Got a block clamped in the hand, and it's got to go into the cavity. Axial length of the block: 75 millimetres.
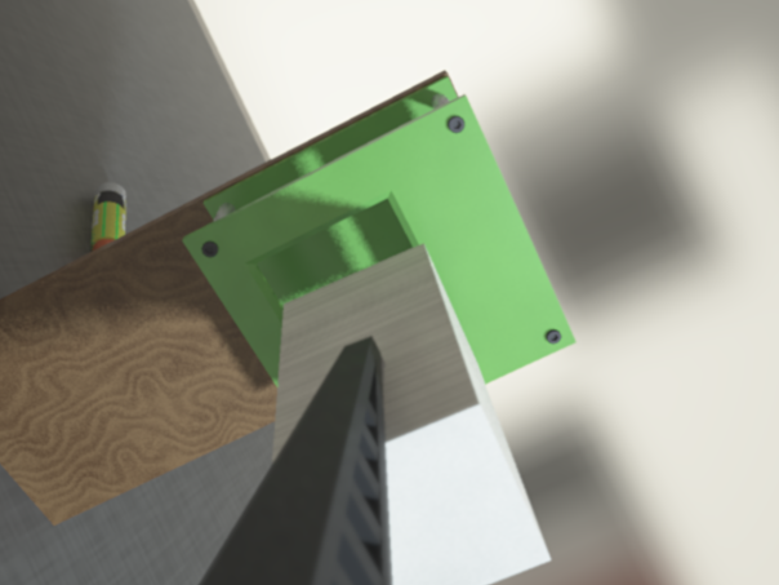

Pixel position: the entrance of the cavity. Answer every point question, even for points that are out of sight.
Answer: [355, 295]
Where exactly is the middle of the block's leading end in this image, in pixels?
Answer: [383, 334]
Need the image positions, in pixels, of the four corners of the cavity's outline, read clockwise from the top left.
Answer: [254, 266], [387, 199], [451, 322], [325, 382]
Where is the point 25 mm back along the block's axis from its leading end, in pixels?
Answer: [392, 383]
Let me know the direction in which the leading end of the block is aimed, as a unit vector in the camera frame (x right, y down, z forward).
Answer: [-0.10, -0.43, 0.90]
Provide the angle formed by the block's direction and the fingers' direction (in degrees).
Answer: 6
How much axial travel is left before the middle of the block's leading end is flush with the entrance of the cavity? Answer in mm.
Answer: 17 mm
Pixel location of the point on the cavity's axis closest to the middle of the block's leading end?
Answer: [356, 320]
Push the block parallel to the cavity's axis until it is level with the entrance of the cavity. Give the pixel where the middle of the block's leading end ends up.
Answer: [380, 308]
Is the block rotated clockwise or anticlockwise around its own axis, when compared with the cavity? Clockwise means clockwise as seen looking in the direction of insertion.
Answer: clockwise
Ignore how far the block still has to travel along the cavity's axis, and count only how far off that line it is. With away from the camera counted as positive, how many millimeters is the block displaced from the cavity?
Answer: 5 mm
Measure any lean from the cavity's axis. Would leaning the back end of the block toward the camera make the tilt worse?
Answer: No
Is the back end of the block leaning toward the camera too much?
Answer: No
